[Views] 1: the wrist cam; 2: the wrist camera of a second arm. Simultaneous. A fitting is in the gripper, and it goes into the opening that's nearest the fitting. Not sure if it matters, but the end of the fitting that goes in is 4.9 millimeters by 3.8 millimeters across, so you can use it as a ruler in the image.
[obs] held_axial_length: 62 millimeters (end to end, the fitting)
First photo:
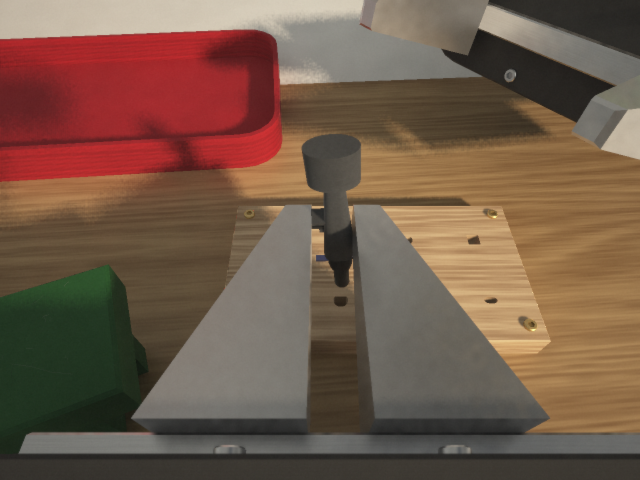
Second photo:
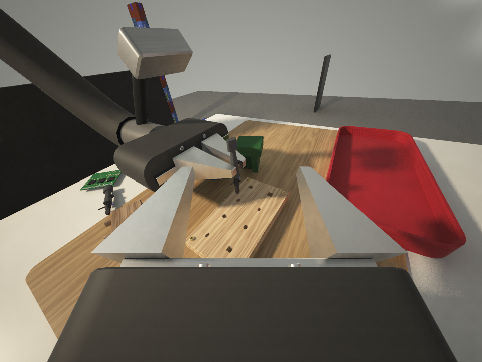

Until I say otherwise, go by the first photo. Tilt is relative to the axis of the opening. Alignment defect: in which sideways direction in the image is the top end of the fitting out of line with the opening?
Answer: Left
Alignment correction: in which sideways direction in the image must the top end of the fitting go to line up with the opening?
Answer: Right
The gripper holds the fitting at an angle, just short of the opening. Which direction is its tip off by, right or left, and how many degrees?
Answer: Right, 4.3 degrees
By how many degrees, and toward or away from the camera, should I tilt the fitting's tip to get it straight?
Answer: 4.7 degrees, toward the camera.
